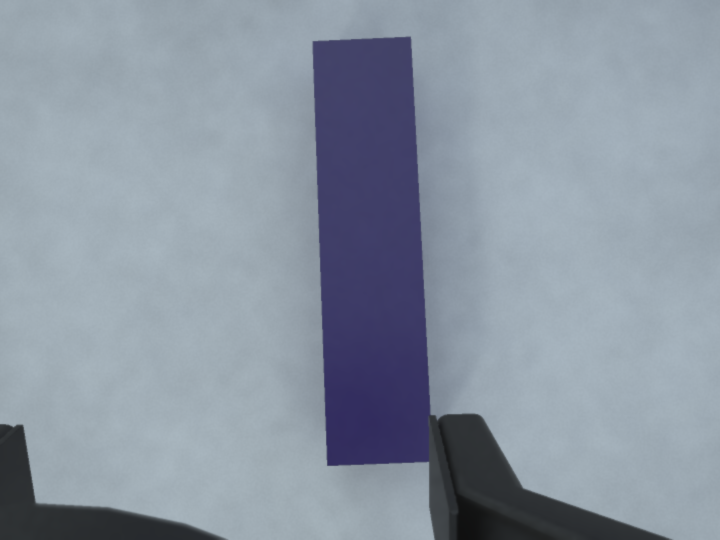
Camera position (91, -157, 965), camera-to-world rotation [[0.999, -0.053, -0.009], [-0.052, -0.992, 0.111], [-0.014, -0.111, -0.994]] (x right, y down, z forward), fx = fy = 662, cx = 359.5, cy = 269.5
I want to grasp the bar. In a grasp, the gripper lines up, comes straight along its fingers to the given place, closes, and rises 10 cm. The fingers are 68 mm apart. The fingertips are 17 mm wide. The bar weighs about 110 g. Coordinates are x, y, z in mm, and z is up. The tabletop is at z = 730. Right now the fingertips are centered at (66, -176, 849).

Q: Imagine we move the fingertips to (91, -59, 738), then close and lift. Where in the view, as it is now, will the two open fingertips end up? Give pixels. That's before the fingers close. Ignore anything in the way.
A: (259, 71) and (449, 66)

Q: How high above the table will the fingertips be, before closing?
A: 8 mm

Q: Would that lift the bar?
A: Yes.
